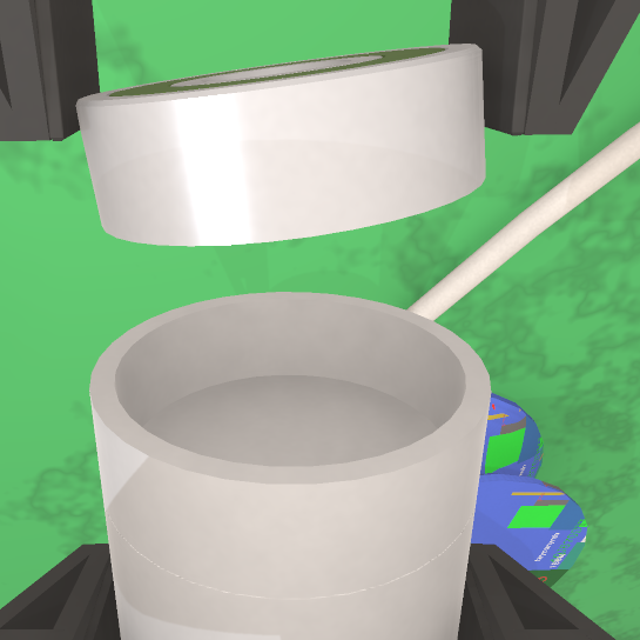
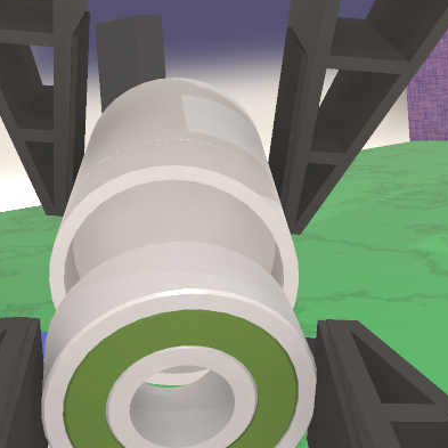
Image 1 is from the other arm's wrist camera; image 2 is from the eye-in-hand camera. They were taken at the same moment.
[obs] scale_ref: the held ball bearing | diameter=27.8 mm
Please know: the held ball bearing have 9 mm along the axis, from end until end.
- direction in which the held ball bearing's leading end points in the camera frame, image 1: [0.13, 0.92, 0.37]
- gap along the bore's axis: 14 mm
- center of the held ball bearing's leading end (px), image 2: (172, 350)
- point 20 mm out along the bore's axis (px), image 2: (172, 383)
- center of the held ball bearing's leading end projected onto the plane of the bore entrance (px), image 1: (290, 365)
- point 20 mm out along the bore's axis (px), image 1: (291, 114)
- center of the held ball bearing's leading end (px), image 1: (291, 191)

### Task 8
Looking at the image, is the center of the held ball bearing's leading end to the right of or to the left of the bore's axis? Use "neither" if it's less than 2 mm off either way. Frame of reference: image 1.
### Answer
neither

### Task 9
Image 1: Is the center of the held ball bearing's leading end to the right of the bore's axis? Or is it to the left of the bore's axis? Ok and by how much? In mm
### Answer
0 mm

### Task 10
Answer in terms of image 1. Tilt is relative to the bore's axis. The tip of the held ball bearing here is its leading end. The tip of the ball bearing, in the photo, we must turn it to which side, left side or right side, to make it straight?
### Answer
left

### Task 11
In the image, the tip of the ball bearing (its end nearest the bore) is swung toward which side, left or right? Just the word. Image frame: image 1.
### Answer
right
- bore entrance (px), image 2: (173, 281)

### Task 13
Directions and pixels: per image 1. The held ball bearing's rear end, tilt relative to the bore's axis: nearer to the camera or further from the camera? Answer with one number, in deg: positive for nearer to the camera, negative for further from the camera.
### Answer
-4

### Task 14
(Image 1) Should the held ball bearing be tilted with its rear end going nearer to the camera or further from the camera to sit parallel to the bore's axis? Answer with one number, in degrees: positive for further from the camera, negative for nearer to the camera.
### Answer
-4
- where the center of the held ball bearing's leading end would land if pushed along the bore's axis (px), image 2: (173, 281)
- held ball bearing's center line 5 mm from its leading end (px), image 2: (178, 382)
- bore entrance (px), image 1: (290, 365)
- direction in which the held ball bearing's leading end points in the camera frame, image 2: [-0.10, -0.38, 0.92]

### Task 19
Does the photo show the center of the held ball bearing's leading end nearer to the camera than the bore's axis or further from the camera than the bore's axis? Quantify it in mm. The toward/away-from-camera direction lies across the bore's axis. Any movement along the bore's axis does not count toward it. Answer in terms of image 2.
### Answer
0 mm
